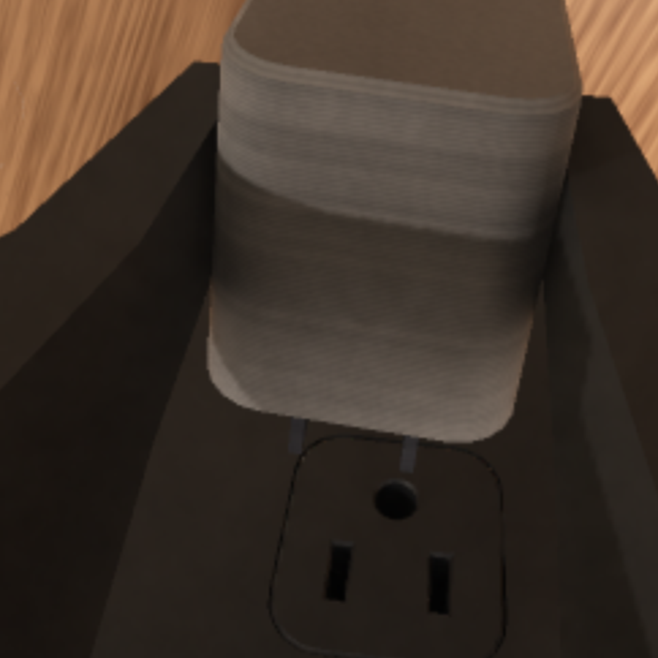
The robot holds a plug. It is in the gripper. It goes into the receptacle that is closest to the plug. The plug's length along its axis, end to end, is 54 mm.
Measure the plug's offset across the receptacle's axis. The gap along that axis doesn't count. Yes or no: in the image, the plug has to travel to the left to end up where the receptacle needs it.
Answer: No
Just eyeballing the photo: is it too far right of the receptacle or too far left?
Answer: It's too far left.
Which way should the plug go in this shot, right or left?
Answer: It should go right.
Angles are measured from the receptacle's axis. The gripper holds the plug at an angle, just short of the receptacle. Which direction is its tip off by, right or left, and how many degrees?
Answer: Left, 3.3 degrees
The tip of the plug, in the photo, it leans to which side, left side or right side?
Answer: left
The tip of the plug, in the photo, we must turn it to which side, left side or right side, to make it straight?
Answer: right
